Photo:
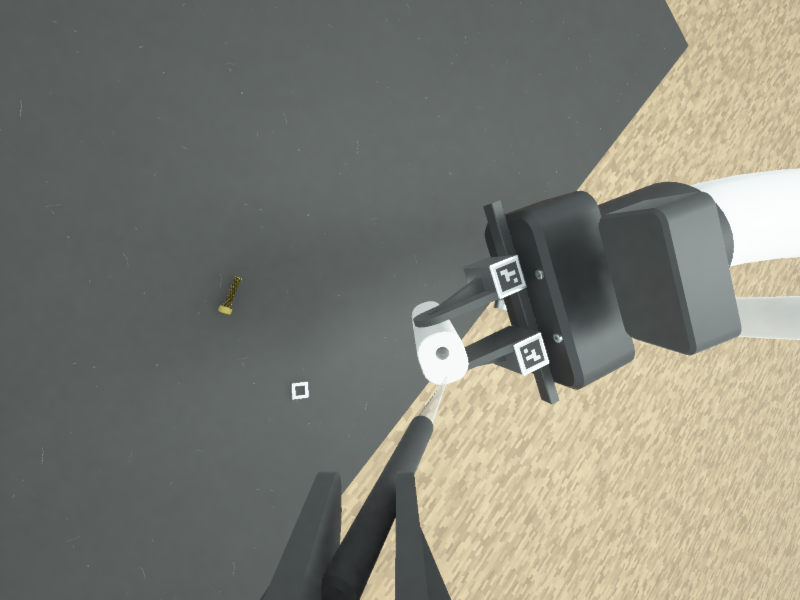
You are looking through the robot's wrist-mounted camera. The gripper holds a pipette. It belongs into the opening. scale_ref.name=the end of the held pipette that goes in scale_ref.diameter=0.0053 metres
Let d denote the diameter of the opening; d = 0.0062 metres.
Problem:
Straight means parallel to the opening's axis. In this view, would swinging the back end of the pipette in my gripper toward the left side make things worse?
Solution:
Yes
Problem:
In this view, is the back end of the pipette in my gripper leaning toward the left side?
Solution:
Yes
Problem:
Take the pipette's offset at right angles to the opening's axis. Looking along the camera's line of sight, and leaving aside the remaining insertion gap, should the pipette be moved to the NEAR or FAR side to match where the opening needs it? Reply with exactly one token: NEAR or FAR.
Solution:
NEAR
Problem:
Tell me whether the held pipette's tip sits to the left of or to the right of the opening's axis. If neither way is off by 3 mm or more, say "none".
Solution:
none
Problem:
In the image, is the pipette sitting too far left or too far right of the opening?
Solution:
Left
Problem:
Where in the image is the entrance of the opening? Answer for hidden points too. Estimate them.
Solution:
(442, 353)
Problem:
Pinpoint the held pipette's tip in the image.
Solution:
(446, 377)
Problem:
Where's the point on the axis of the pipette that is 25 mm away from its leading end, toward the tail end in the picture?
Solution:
(434, 402)
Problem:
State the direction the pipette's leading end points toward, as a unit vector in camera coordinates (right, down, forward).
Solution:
[0.28, -0.16, 0.95]
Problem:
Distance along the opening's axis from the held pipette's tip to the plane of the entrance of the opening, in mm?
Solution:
19 mm
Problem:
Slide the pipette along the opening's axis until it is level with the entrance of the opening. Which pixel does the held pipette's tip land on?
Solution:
(441, 362)
